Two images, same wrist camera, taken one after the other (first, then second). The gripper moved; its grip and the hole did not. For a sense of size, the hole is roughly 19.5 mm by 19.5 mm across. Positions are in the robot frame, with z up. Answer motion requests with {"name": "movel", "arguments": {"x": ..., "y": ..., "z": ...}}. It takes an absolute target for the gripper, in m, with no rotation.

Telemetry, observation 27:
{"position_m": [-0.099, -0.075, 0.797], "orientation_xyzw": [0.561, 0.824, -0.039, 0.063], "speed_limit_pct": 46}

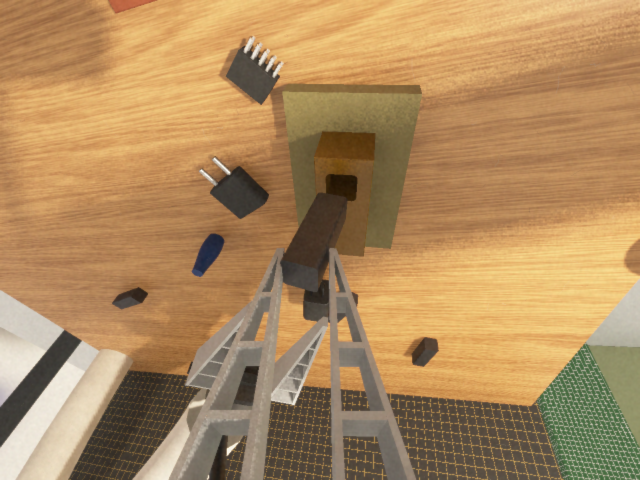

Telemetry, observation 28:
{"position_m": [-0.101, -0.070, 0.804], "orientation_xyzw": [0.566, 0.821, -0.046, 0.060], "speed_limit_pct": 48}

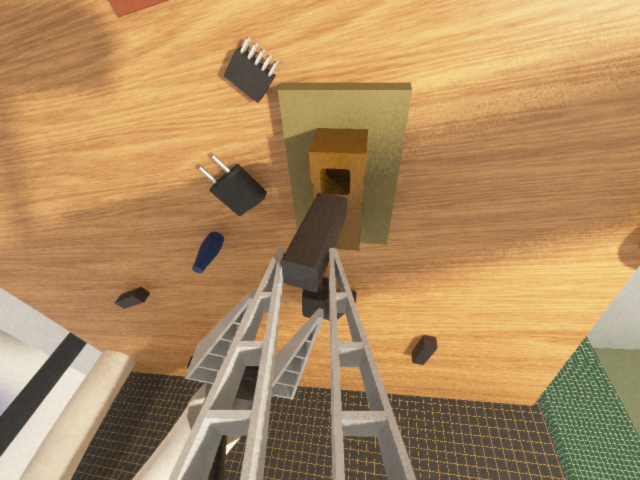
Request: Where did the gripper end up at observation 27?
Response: [-0.099, -0.075, 0.797]
